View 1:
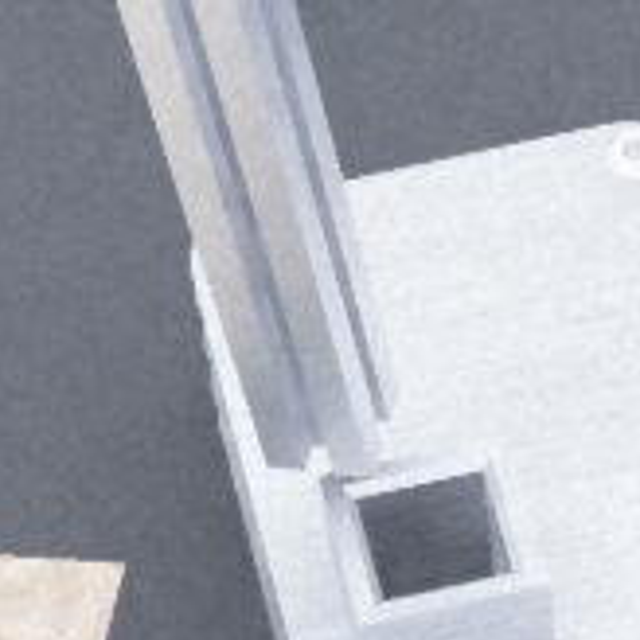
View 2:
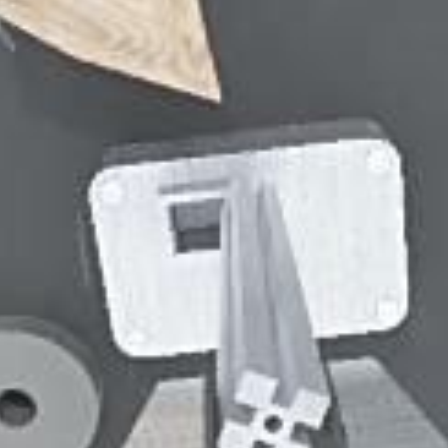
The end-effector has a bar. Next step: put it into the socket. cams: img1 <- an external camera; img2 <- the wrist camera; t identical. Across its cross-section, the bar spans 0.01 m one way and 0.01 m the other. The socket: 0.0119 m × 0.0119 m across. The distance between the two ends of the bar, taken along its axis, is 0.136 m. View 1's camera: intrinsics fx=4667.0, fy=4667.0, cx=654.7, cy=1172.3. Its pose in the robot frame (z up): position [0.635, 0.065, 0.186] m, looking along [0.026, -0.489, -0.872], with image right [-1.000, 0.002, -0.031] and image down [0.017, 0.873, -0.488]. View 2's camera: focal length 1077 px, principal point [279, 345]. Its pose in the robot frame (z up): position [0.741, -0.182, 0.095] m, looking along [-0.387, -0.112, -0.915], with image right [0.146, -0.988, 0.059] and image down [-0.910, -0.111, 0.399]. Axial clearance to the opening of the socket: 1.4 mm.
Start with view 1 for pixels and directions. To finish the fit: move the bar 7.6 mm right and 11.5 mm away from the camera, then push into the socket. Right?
No. That move goes the wrong way. Swing the bar's back end 5° right, pivoting on its tip. Roll it 27° counterclockwise, as seen from its back end. Move the bar 7.6 mm right and 11.5 mm towards the camera. Then slide it straight in.

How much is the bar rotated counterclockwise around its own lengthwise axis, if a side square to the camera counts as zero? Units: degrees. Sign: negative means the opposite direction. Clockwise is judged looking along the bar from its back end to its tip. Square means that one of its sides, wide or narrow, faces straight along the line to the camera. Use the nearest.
-28

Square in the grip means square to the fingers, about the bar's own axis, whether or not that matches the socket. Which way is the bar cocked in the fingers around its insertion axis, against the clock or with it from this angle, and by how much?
With the clock, 27°

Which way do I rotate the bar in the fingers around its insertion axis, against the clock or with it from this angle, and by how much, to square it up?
Against the clock, 27°
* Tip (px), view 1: [333, 428]
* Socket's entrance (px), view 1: [433, 528]
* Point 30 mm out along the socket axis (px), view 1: [406, 310]
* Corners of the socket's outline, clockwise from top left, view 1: [353, 491], [482, 463], [513, 566], [382, 595]
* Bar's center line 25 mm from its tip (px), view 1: [281, 251]
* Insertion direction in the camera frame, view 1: [0.03, 0.49, 0.87]
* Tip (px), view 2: [248, 198]
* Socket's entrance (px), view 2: [198, 228]
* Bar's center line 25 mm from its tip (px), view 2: [250, 220]
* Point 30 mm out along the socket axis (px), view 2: [197, 271]
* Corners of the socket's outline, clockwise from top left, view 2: [170, 206], [220, 201], [226, 249], [177, 255]
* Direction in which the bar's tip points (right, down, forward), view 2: [-0.05, -0.31, 0.95]
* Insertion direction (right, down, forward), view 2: [-0.06, -0.40, 0.92]
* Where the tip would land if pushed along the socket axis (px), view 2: [248, 196]
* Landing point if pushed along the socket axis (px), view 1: [334, 437]
